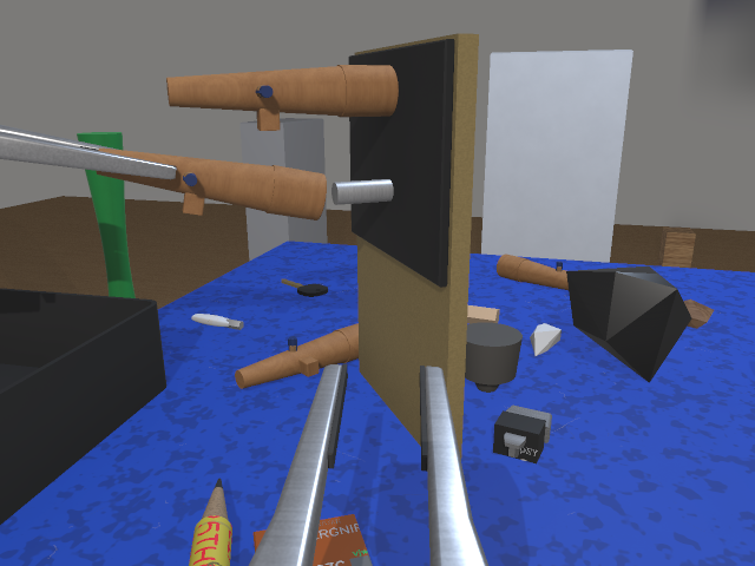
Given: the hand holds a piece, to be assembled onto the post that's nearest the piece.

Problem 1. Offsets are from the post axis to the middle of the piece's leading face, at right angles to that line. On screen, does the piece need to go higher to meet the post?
Yes
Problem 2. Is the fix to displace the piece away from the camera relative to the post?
No
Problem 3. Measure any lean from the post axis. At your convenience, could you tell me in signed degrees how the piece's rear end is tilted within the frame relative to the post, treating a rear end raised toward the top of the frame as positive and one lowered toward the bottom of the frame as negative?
+12.6°
